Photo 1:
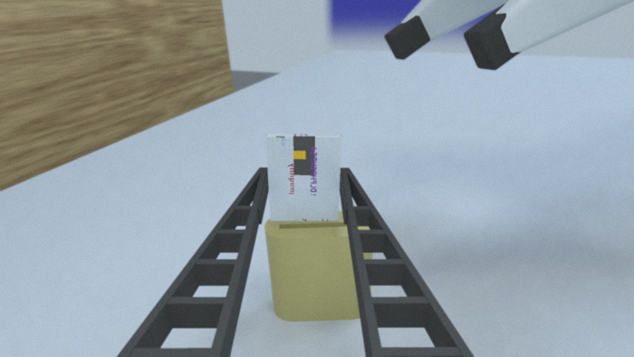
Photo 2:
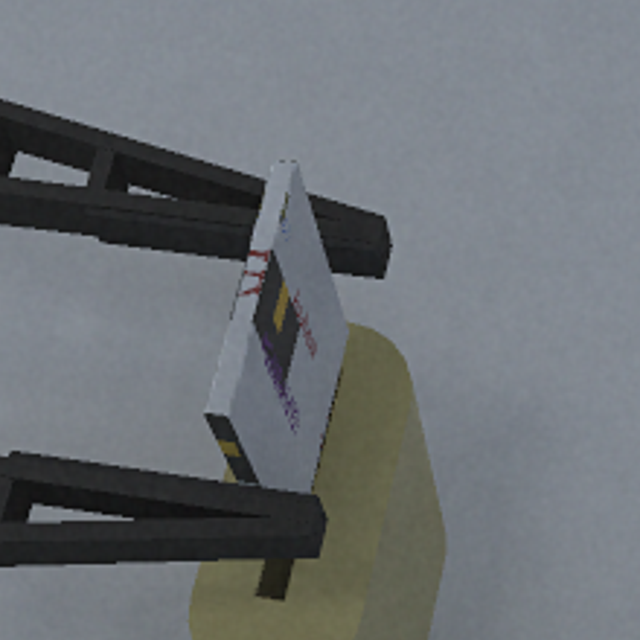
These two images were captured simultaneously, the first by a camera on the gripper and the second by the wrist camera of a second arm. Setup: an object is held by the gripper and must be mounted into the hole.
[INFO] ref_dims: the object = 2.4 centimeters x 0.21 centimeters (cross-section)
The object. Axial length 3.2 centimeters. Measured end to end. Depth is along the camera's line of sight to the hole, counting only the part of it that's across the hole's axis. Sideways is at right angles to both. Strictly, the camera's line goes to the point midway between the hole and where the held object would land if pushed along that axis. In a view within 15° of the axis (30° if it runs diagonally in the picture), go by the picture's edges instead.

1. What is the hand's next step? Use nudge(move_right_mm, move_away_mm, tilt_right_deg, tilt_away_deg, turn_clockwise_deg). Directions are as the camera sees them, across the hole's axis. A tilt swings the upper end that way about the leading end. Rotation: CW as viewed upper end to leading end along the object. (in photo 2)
nudge(-2.4, -2.5, 1, 2, 0)
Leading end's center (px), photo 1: [304, 219]
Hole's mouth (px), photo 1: [314, 225]
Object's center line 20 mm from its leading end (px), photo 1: [304, 169]
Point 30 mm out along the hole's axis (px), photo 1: [310, 147]
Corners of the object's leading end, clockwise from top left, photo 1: [271, 218], [337, 218], [338, 221], [270, 221]
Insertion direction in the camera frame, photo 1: [0.03, 0.89, 0.45]
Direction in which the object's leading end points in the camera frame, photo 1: [-0.01, 0.89, 0.45]
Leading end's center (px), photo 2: [312, 440]
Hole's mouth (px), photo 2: [299, 479]
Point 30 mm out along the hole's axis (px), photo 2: [243, 327]
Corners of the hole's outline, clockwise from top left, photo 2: [314, 366], [341, 370], [284, 599], [255, 595]
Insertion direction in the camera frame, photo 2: [0.07, 0.47, 0.88]
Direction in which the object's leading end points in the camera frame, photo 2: [0.07, 0.43, 0.90]
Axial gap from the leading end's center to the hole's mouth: 1.9 mm
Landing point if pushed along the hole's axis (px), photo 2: [315, 449]
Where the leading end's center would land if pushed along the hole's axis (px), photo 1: [304, 224]
